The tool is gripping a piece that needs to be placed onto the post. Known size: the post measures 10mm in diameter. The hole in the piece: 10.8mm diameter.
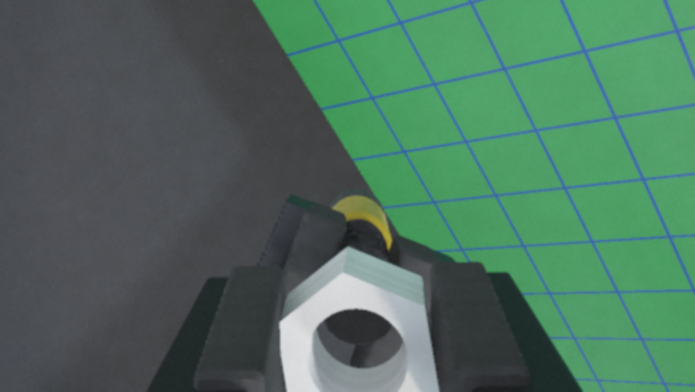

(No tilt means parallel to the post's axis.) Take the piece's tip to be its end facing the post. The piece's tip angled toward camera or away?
toward
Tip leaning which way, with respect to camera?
Toward the camera.
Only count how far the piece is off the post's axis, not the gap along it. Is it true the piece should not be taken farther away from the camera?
Yes
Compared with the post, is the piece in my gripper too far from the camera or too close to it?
It's too far from the camera.
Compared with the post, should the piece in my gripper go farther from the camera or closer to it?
It should go closer to the camera.
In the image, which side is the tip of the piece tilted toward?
Right
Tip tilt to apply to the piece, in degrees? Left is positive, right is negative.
+3.8°
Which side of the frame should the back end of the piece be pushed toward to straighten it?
Right
